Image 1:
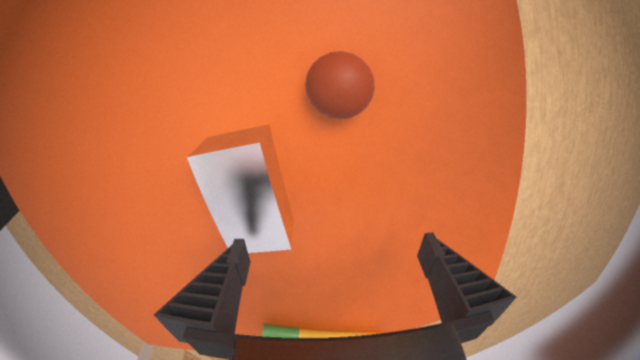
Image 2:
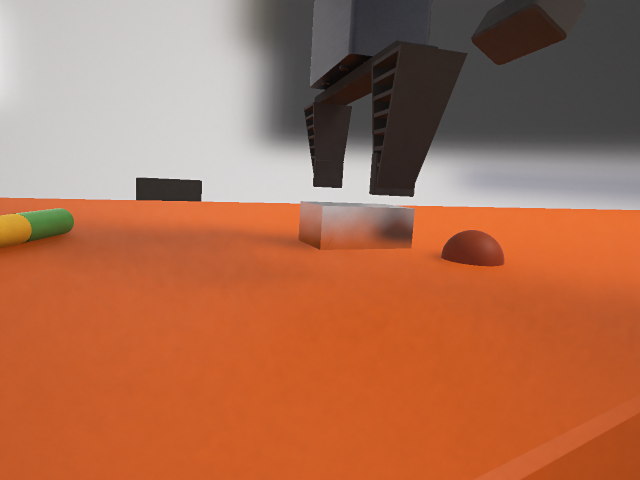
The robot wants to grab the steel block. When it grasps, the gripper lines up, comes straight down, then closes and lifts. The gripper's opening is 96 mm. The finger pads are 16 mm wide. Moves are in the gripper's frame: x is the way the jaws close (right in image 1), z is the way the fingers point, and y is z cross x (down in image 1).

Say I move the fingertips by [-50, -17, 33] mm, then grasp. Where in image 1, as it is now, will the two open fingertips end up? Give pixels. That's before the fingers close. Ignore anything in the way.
[183, 192] and [330, 190]

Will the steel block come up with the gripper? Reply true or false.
true

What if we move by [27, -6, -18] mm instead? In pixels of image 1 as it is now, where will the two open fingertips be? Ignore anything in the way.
[294, 271] and [476, 255]

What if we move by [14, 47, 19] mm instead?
[284, 276] and [413, 269]

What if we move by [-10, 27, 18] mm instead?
[246, 258] and [388, 255]

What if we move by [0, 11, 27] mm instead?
[259, 232] and [403, 228]

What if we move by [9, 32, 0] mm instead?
[272, 285] and [420, 277]

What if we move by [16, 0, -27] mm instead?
[271, 291] and [462, 276]
